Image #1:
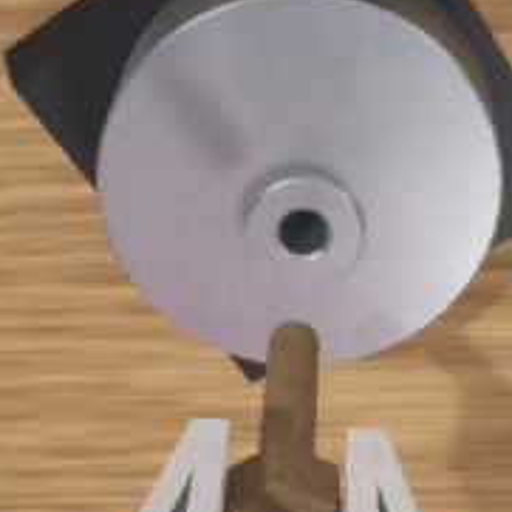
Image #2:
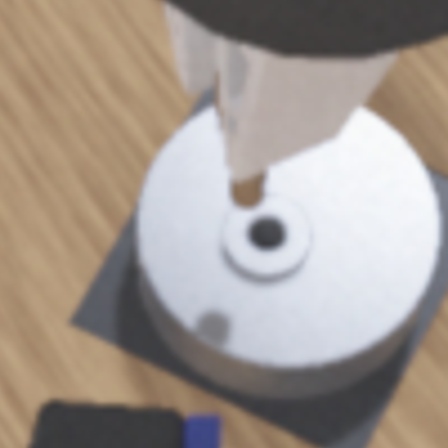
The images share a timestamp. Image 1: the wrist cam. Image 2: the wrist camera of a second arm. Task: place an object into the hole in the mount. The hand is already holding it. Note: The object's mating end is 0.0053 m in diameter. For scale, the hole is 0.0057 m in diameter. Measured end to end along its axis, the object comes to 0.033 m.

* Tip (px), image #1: [294, 342]
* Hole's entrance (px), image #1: [303, 234]
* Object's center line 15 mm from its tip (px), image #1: [288, 422]
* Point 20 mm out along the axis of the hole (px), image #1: [297, 323]
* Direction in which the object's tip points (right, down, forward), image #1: [0.06, -0.55, 0.83]
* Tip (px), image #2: [247, 194]
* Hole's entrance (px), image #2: [267, 232]
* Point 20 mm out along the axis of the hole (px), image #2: [274, 176]
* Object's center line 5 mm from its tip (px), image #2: [248, 179]
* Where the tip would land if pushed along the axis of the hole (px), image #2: [242, 241]
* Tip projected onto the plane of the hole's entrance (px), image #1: [299, 266]

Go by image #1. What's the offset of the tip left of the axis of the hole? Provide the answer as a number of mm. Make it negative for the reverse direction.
0.2

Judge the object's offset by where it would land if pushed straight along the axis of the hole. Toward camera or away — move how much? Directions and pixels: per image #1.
4.0 mm toward the camera.

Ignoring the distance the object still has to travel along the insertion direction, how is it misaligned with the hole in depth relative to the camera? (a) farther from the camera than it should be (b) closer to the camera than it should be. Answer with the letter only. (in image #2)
b

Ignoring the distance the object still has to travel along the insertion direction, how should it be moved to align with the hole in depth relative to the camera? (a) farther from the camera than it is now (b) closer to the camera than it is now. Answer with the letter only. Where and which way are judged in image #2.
a
